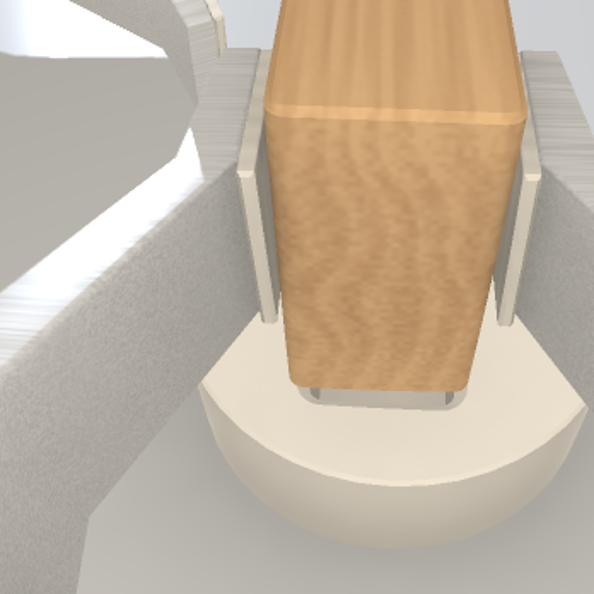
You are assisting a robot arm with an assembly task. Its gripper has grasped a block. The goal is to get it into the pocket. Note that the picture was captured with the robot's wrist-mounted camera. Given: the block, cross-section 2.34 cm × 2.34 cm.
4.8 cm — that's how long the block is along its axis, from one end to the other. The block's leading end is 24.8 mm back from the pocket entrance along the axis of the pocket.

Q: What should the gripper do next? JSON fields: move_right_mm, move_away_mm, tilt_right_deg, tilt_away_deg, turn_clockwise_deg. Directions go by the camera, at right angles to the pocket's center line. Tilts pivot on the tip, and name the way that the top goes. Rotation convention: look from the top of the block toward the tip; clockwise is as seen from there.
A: {"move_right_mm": 0.8, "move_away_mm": 13.7, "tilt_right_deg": -1, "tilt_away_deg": 1, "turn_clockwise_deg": 2}
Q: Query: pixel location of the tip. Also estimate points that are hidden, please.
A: (380, 318)
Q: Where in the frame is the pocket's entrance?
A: (384, 336)
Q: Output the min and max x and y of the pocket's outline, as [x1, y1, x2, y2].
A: [307, 277, 455, 400]
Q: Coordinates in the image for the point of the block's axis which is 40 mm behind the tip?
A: (392, 98)
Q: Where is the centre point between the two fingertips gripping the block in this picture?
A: (389, 130)
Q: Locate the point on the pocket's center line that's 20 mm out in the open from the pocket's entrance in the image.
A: (387, 263)
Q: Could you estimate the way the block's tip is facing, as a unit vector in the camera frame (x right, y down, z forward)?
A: [-0.03, 0.70, 0.71]
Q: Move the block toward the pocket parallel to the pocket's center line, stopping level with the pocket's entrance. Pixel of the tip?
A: (377, 406)
